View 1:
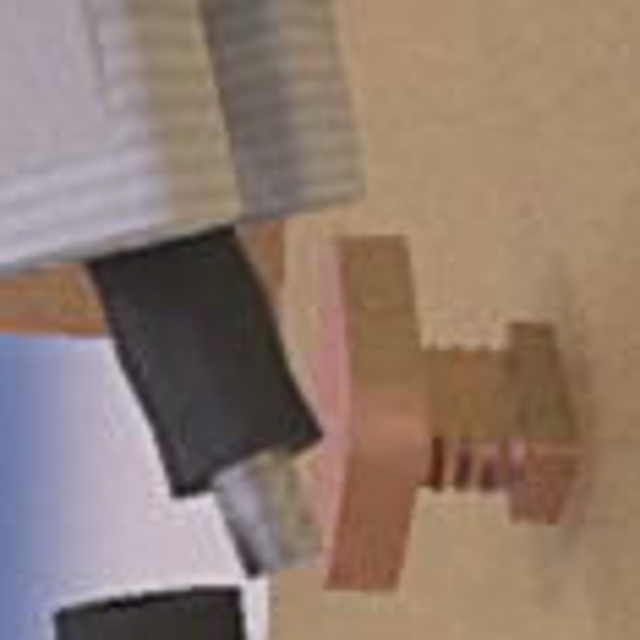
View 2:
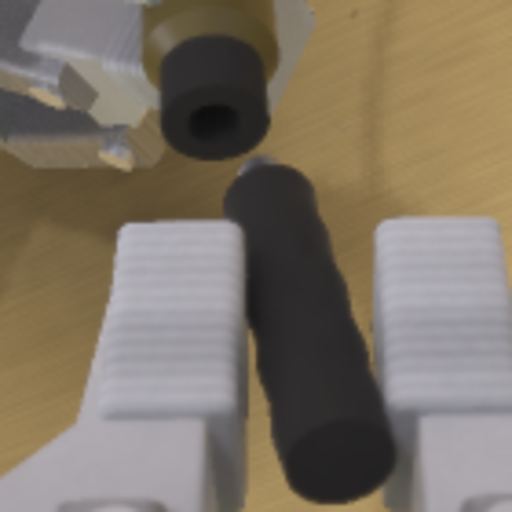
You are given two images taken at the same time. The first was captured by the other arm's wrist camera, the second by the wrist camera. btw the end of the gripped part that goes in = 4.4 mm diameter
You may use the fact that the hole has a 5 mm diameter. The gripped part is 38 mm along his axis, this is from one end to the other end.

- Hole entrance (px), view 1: [146, 600]
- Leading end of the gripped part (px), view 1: [286, 564]
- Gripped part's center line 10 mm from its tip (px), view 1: [213, 381]
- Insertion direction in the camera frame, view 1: [0.13, 0.97, 0.21]
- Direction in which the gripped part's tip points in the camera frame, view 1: [0.37, 0.93, 0.00]
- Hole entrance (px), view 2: [215, 124]
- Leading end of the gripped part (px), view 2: [261, 174]
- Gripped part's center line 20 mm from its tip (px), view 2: [296, 302]
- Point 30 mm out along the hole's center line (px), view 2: [235, 419]
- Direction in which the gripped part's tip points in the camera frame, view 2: [-0.16, -0.53, 0.83]
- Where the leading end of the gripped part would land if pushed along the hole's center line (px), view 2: [260, 168]
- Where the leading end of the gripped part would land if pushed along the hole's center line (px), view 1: [288, 580]
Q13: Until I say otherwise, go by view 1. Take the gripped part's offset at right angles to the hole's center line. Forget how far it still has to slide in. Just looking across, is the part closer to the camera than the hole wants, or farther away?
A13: farther away
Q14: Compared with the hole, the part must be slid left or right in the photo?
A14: Left
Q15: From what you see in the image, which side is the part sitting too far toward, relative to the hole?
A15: The right
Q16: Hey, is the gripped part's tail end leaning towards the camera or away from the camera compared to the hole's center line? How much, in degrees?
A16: 12 degrees away
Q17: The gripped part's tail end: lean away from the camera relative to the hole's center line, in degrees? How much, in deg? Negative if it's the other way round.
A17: 12
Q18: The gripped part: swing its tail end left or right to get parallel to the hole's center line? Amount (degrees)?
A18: 14 degrees right
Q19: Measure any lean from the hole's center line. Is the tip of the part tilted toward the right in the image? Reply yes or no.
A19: yes
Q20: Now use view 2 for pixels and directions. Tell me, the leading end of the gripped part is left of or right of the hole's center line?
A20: Right
